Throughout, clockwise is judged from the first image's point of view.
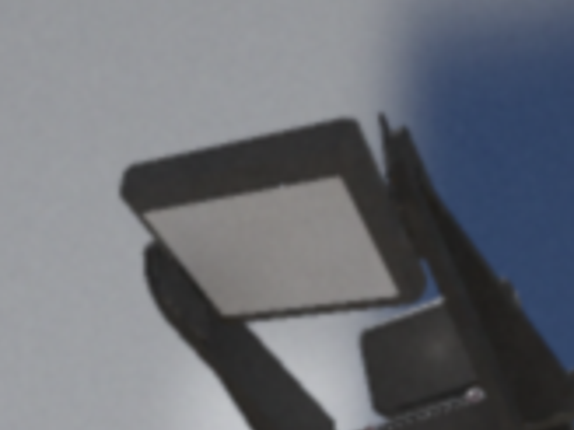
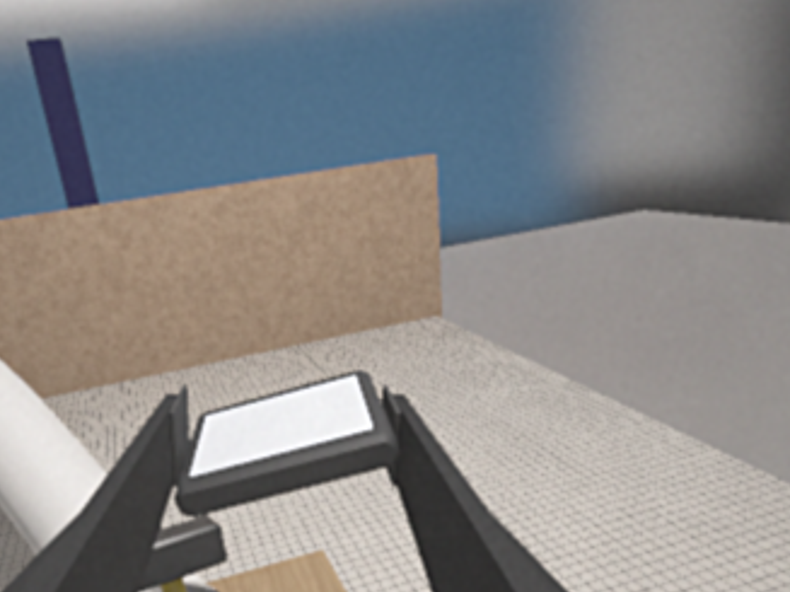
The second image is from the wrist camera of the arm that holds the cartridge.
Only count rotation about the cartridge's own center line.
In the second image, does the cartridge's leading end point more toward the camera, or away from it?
away
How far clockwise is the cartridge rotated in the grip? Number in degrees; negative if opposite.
16
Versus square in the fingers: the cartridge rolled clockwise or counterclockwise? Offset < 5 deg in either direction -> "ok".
clockwise
